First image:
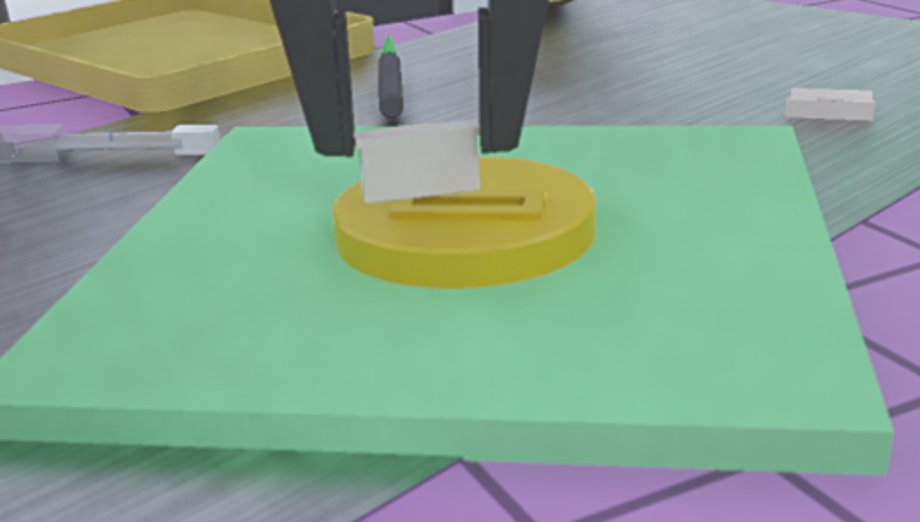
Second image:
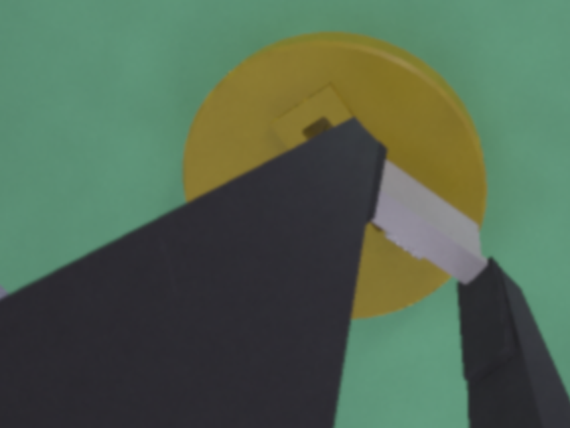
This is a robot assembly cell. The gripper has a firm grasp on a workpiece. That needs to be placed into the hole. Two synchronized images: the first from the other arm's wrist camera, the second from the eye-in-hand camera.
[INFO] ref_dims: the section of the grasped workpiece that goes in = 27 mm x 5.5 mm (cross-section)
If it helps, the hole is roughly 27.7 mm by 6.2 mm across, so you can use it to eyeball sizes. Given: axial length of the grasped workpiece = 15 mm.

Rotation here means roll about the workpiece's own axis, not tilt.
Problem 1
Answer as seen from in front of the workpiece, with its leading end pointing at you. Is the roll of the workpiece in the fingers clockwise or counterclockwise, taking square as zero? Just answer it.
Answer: clockwise
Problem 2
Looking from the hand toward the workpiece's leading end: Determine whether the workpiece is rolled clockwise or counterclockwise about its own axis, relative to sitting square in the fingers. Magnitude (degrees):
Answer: 10.0° counterclockwise
